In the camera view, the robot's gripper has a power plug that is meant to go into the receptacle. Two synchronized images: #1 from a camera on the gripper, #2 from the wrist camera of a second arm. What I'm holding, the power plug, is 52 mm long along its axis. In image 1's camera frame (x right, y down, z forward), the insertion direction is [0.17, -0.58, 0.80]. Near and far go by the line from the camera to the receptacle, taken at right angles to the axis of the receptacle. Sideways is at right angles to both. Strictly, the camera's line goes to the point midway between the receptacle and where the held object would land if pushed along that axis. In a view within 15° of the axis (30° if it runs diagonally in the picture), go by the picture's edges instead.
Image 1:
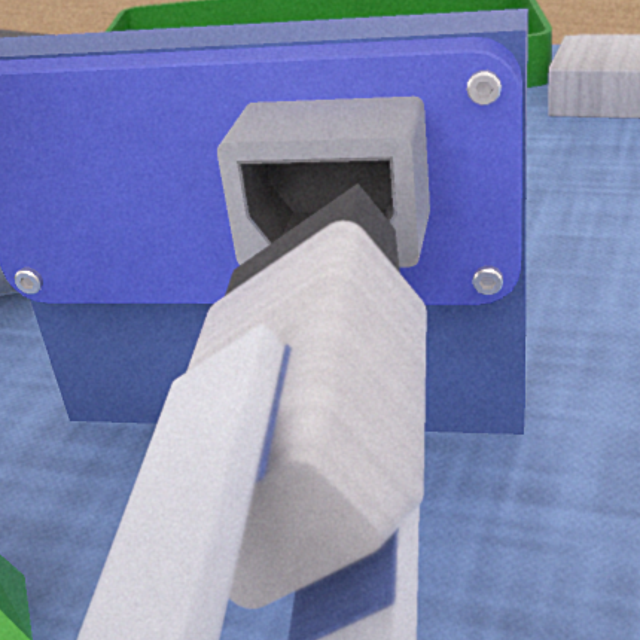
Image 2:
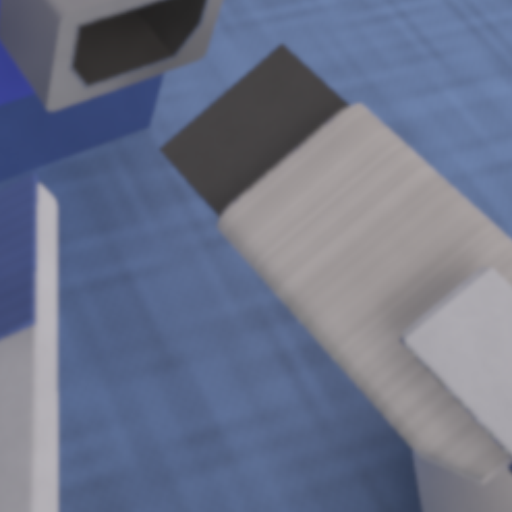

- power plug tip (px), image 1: (325, 263)
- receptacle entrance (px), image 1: (319, 206)
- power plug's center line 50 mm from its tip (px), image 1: (276, 522)
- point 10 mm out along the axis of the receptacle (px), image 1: (305, 237)
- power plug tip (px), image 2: (229, 112)
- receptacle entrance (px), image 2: (138, 38)
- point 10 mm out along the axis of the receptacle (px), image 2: (176, 85)
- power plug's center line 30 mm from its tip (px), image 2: (392, 278)
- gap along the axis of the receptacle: 17 mm
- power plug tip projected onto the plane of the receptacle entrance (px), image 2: (162, 31)
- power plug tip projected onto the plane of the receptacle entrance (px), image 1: (346, 207)

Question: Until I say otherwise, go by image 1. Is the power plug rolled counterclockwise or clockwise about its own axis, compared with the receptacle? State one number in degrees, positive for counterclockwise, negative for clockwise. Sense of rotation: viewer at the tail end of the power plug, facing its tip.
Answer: 32

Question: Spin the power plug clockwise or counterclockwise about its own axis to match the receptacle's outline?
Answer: clockwise

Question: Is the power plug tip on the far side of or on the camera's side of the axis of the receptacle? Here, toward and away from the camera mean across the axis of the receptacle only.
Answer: camera's side

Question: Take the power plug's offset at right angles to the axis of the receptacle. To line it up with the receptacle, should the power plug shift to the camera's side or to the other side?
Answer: the other side

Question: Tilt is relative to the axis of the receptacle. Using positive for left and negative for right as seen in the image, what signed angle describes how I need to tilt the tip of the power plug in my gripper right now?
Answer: -5°

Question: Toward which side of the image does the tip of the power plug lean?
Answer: Left

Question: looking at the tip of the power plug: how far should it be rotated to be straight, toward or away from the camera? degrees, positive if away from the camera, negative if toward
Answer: -2°

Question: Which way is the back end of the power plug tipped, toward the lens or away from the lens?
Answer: Toward the lens

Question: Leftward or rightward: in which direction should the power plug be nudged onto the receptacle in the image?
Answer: Leftward

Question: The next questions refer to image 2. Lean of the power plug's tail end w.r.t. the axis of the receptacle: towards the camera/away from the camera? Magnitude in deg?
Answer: away, 3°
